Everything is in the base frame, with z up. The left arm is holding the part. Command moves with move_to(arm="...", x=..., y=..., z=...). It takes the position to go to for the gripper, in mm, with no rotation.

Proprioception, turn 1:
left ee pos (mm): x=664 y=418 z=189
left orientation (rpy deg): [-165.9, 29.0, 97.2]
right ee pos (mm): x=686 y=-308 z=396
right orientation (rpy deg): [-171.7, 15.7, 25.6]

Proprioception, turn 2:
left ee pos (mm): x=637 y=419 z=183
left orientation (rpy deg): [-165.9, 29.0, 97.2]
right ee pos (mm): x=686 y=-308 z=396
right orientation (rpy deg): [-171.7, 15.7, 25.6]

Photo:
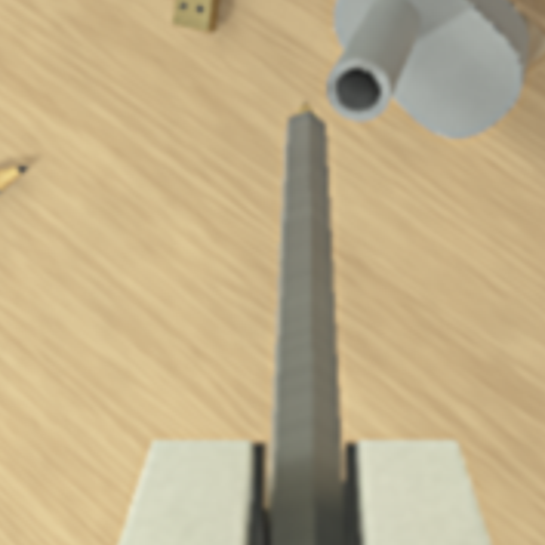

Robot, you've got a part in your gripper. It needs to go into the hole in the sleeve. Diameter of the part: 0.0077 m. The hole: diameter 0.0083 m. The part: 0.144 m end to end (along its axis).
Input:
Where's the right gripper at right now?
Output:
x=686 y=-308 z=396
